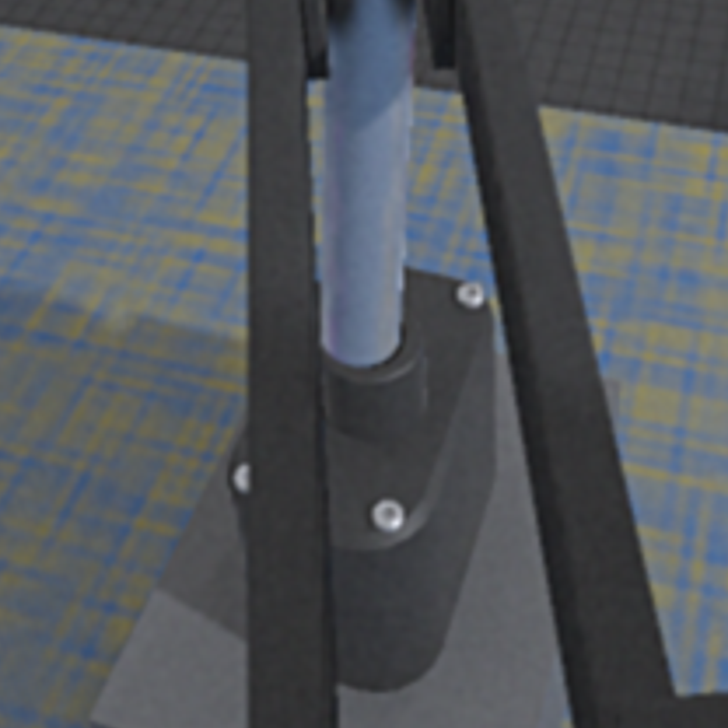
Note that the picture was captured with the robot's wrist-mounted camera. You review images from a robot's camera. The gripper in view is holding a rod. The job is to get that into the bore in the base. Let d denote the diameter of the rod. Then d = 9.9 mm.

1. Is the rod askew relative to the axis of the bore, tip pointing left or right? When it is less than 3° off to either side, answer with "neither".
left
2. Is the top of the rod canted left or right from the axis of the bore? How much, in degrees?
5° right
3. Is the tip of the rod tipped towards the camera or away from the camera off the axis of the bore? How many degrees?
0°
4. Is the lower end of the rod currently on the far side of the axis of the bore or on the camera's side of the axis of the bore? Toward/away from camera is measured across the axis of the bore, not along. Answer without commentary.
camera's side
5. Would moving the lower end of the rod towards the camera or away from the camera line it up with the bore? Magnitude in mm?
22.9 mm away
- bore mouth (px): (370, 339)
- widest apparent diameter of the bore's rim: 66 px
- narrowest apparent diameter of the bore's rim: 51 px
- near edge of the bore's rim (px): (372, 365)
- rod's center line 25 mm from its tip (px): (364, 189)
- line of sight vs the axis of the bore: 41°
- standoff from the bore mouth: 26.9 mm
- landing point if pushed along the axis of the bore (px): (372, 467)
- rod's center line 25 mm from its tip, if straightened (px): (346, 189)
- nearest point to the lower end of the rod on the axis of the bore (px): (358, 209)
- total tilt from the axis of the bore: 5°
